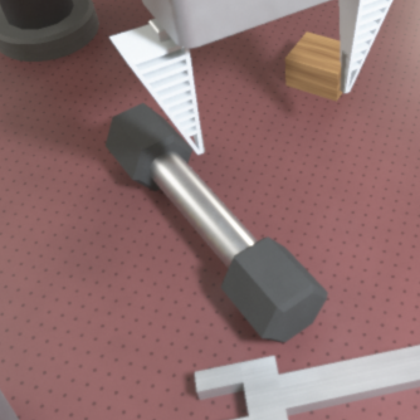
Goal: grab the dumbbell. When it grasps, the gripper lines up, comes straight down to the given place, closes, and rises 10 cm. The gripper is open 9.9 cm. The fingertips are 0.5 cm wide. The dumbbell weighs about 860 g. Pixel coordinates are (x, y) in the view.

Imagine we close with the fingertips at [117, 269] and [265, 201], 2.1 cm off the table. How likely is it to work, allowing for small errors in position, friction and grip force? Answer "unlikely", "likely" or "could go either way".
could go either way
